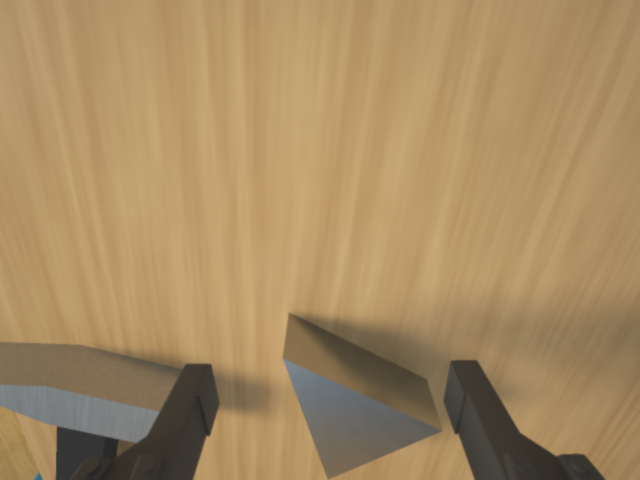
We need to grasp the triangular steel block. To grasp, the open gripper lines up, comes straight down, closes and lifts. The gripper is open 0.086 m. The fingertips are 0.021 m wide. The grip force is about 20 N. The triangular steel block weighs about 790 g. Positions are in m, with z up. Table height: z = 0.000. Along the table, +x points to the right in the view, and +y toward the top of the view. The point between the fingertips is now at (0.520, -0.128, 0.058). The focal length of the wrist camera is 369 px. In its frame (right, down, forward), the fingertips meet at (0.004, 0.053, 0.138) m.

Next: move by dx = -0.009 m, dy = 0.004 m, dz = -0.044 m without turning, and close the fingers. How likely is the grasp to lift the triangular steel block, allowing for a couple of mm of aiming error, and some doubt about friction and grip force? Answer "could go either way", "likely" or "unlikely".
unlikely

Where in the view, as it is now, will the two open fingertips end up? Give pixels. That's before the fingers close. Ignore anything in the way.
(219, 305) and (400, 302)

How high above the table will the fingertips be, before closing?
0.014 m

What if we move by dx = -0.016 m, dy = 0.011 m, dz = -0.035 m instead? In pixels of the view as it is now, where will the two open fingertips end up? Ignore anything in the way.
(196, 303) and (389, 300)

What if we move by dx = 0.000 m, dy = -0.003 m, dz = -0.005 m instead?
(220, 379) and (440, 376)

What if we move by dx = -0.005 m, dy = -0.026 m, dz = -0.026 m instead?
(226, 379) and (410, 377)

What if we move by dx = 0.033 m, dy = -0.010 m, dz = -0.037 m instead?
(308, 337) and (490, 334)

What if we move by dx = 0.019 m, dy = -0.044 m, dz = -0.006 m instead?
(275, 445) and (471, 443)

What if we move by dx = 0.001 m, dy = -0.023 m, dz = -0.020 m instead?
(237, 385) and (428, 383)
